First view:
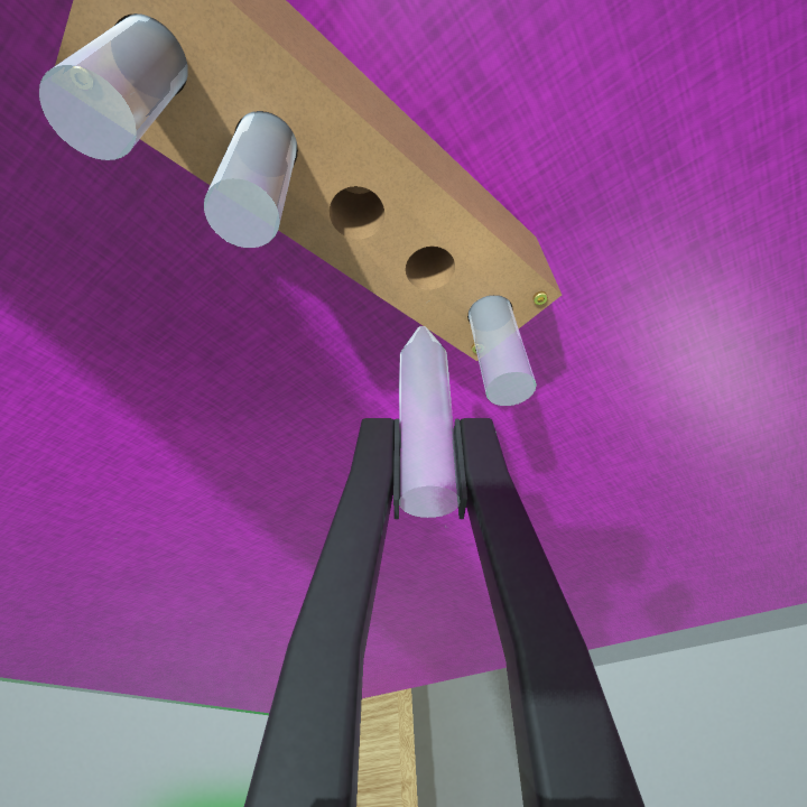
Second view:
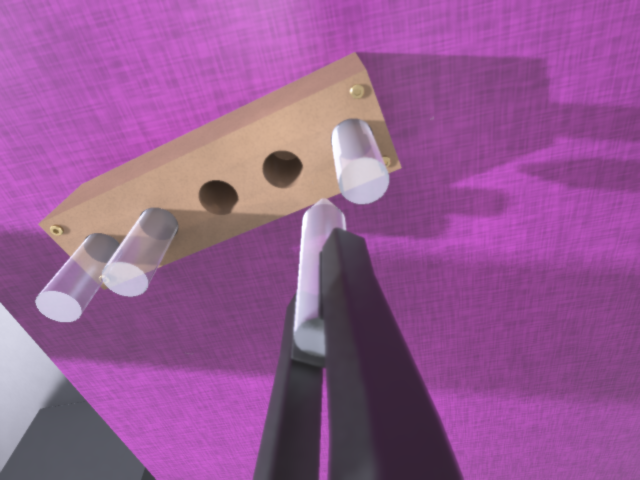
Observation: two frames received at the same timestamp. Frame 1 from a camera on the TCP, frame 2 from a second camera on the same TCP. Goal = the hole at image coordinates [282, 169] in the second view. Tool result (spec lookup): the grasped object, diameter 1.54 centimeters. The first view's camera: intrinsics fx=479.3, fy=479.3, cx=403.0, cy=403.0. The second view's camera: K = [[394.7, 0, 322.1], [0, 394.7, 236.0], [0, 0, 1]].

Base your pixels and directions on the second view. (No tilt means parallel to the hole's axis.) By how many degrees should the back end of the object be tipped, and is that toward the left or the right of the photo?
2°, toward the right.
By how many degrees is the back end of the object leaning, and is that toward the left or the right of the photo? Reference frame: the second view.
2°, toward the left.
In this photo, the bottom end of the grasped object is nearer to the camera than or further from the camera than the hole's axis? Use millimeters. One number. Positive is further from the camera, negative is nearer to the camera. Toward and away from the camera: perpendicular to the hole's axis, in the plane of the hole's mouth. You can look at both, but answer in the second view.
10
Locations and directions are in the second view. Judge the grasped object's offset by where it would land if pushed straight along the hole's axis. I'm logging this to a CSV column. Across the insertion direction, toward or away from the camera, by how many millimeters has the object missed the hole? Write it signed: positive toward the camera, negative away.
-10
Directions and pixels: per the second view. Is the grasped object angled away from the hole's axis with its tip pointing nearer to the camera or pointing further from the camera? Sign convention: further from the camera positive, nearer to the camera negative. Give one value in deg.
-2
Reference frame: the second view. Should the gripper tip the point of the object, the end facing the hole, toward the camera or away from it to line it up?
Away from it
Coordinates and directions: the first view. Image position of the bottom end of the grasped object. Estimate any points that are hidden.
(422, 330)
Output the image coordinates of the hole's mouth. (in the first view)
(430, 268)
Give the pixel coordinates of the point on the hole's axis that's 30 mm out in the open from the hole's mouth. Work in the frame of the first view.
(439, 328)
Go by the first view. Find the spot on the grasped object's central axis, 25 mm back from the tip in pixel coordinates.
(424, 382)
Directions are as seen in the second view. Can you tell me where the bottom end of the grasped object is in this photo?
(324, 202)
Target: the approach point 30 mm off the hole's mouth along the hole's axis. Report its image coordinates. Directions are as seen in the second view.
(278, 206)
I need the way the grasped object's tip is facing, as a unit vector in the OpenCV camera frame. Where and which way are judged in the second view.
[0.00, -0.58, 0.81]
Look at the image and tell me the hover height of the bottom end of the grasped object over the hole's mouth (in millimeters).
8
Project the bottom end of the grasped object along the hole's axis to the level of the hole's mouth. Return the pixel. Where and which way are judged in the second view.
(323, 193)
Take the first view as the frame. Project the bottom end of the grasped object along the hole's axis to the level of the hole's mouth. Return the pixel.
(420, 315)
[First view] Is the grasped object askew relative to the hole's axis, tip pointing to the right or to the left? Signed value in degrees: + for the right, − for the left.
3
